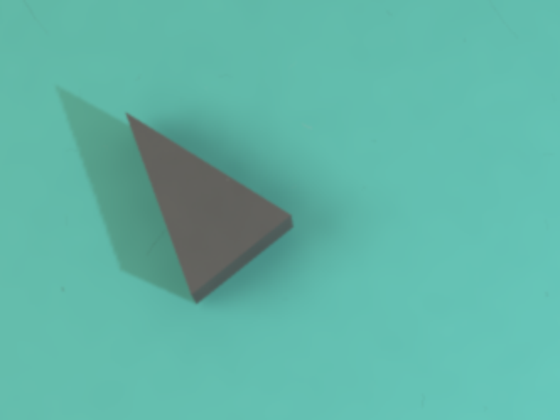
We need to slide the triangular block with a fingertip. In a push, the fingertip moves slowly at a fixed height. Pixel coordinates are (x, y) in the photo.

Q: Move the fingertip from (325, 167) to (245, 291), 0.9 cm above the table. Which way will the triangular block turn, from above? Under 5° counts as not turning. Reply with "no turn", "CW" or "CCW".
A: CW
